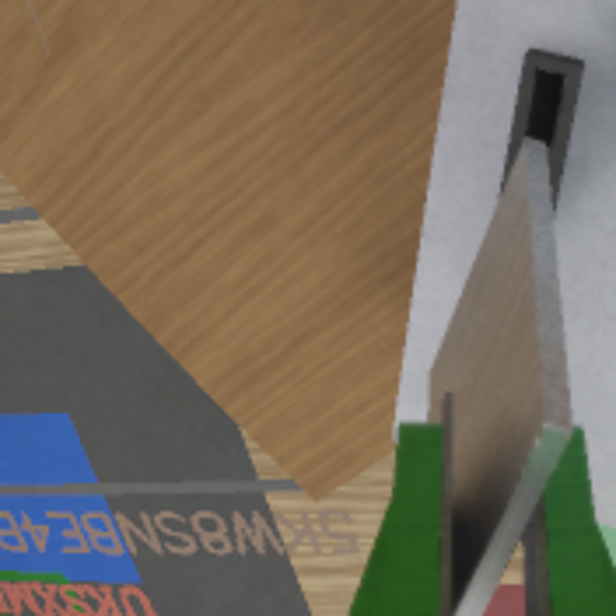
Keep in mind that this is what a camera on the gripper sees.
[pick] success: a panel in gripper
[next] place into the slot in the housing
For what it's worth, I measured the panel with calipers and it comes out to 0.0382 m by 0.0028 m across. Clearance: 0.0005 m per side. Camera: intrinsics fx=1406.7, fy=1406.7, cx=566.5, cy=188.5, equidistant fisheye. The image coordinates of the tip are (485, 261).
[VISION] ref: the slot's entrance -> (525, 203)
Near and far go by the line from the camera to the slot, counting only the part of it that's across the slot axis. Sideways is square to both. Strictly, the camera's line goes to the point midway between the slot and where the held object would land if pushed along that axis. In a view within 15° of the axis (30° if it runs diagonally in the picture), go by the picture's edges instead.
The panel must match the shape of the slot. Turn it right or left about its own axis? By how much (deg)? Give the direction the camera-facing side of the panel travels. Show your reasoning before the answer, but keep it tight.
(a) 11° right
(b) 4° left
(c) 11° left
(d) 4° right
Across its tip, its midline runs from (474, 258) to (495, 264)
Matched to the slot, that would run from (474, 260) to (495, 263)
So it's rolled about 11° right
Final answer: c
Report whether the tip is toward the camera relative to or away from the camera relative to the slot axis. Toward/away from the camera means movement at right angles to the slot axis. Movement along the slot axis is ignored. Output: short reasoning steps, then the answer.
Tip at (485, 261), slot at (525, 203)
Gap along the axis ≈ 11.6 mm
Pushed straight in, it lands at (506, 223)
Its miss has a component of 26.8 px away from the camera
Scale that way ≈ 6.34 px/mm
Offset = 26.8 / 6.34 = 4.2 mm
Final answer: Away
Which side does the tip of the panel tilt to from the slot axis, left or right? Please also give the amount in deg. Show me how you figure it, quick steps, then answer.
Tip at (485, 261)
50 mm back along its center line: (488, 519)
If it were straight, that would be at (359, 486)
The difference has a component of 128.6 px right
At about 9.84 px/mm, that's 128.6 / 9.84 = 13.1 mm
Its back end leans asin(13.1 / 50) = 15° that way, so its tip points left
Final answer: 15° left
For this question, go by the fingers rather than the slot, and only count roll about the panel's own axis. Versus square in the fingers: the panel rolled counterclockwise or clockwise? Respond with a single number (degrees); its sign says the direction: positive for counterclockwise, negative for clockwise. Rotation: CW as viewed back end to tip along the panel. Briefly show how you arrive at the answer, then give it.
Across its tip, its midline runs from (474, 258) to (495, 264)
Square in the fingers, that would run from (474, 261) to (495, 262)
So it's rolled about 18° clockwise
Final answer: -18
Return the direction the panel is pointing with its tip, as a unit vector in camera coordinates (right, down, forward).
[-0.06, -0.48, 0.88]
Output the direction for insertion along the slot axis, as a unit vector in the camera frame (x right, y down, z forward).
[0.21, -0.41, 0.89]
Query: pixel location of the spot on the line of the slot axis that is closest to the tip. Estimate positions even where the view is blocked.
(505, 241)
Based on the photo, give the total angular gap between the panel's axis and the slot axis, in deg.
16
